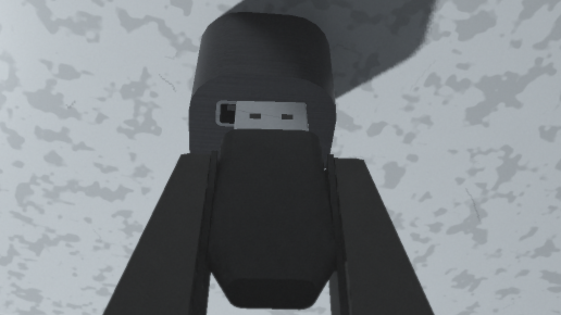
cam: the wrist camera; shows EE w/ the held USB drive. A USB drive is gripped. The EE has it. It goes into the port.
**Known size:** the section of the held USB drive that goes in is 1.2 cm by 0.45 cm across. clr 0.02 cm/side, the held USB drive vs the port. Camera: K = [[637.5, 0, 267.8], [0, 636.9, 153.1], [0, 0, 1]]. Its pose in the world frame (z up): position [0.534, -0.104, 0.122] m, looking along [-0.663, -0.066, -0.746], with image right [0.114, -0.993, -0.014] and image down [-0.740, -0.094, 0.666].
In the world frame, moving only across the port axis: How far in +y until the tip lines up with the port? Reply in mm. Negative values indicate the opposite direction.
+2.8
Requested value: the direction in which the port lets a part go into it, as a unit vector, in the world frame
[0.00, 0.00, -1.00]
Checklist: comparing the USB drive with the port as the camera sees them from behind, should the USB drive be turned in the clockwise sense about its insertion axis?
Yes
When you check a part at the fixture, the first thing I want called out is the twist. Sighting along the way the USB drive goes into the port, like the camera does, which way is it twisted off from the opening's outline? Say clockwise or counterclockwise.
counterclockwise
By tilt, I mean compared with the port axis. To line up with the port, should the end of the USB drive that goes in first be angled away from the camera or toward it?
toward
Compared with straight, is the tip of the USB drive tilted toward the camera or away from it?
The tip is tilted 11° away from the camera.
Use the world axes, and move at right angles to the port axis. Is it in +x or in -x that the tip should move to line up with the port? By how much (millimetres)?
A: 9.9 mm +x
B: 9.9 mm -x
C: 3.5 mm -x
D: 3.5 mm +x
B
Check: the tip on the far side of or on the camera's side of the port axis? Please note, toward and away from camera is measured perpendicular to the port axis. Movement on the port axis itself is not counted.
Camera's side
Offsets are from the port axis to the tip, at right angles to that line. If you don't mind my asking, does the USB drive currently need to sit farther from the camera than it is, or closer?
farther
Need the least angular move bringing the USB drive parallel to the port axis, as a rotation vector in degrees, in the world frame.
[0, -11, 0]
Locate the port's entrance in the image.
(251, 115)
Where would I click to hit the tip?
(270, 112)
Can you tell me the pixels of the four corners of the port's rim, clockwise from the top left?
(220, 103), (283, 107), (281, 126), (219, 122)
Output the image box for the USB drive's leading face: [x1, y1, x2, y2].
[236, 100, 305, 124]
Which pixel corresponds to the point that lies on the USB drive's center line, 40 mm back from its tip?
(271, 265)
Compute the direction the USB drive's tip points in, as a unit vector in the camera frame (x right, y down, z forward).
[0.00, -0.52, 0.85]
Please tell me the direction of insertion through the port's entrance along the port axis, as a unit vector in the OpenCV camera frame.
[0.01, -0.67, 0.75]
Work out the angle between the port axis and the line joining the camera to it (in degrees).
38°
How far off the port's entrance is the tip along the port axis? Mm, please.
11.2 mm
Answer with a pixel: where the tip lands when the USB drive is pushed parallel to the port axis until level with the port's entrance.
(271, 75)
